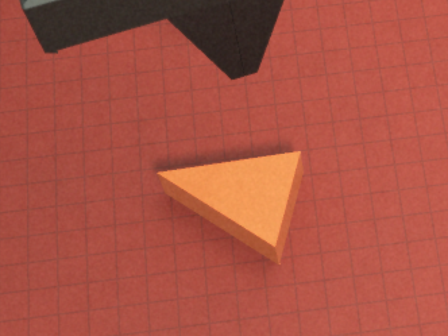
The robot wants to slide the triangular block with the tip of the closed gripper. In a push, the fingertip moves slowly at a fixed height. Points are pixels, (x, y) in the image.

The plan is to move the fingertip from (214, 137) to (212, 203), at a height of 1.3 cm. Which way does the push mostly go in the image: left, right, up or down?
down

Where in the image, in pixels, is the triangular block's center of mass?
(246, 199)

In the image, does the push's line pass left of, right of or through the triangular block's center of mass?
Left of it

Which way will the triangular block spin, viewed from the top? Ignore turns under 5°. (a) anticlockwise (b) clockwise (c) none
a
